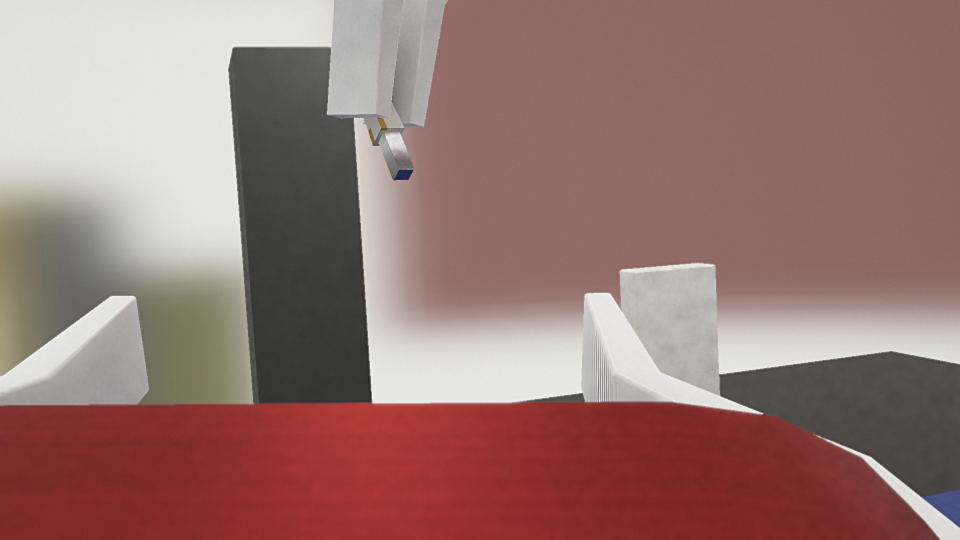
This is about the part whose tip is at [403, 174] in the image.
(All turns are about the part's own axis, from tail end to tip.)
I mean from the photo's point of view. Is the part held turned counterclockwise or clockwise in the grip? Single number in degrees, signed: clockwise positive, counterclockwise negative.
-19
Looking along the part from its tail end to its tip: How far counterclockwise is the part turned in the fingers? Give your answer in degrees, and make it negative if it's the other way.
-19
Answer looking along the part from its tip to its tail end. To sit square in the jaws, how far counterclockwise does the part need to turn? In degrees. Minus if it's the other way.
-19
